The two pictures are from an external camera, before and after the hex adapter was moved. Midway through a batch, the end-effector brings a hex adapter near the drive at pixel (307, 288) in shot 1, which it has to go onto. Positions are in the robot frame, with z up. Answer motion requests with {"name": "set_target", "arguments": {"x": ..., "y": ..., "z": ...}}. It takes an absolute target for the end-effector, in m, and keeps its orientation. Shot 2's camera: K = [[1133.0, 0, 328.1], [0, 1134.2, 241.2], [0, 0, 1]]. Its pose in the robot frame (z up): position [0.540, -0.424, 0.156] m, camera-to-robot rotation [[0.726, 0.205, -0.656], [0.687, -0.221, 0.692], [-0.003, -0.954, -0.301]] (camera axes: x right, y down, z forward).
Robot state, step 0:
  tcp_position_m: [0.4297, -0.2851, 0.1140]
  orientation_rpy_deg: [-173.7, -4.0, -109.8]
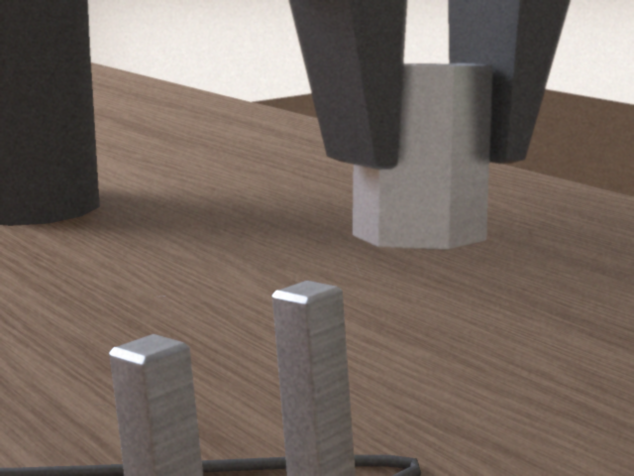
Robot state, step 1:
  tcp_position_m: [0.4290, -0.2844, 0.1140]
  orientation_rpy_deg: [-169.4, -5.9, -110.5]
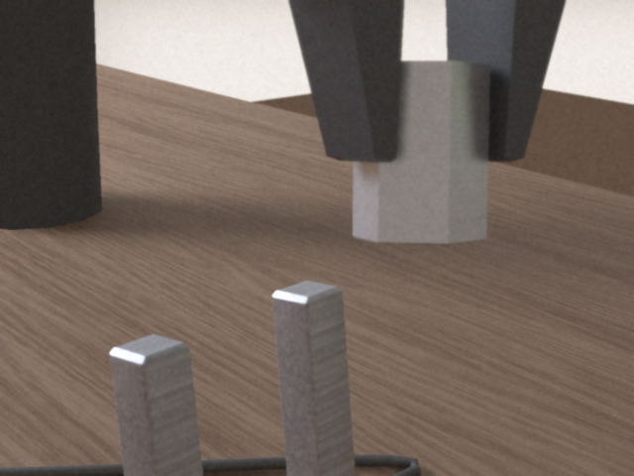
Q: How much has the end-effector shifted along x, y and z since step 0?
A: [-0.0007, 0.0007, 0.0000]

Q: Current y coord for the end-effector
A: -0.2844
